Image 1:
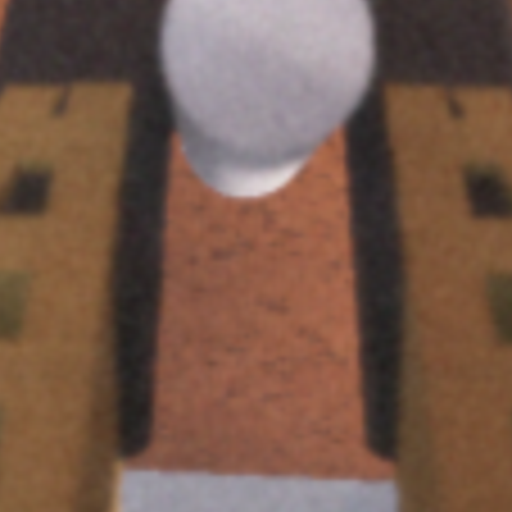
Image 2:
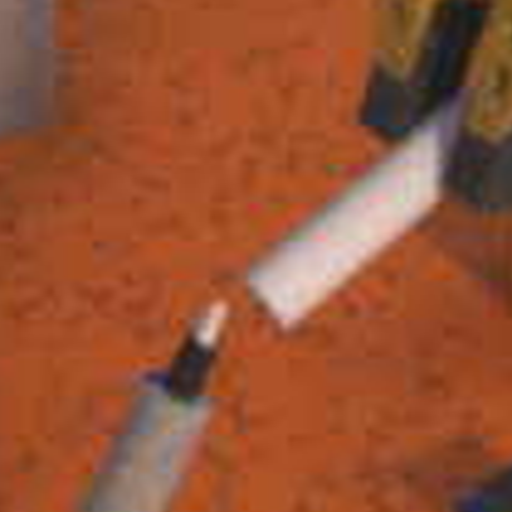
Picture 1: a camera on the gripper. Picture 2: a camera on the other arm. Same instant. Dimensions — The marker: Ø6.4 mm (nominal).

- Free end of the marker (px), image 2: (220, 304)
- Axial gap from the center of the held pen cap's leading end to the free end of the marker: 3.3 mm
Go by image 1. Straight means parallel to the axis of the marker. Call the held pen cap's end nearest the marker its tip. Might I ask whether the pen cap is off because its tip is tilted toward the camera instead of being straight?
No
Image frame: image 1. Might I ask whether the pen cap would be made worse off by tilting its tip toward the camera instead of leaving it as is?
No
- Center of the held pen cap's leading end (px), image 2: (263, 303)
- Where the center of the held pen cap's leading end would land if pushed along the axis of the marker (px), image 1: (244, 107)
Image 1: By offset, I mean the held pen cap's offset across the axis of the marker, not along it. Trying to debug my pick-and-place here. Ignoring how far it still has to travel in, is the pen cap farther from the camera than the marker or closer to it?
Closer
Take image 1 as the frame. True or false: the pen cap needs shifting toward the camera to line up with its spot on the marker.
False
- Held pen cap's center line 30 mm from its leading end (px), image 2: (410, 179)
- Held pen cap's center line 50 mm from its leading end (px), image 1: (263, 57)
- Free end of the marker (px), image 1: (192, 147)
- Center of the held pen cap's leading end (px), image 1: (244, 128)
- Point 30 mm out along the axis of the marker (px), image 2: (300, 135)
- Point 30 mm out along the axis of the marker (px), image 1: (175, 387)
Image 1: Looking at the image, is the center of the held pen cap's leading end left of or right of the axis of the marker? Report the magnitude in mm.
Right, 4.3 mm
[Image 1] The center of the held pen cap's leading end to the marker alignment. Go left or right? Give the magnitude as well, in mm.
Left, 4.3 mm
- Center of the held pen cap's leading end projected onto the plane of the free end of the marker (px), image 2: (254, 321)
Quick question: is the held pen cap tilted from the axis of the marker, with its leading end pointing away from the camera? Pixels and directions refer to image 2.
No
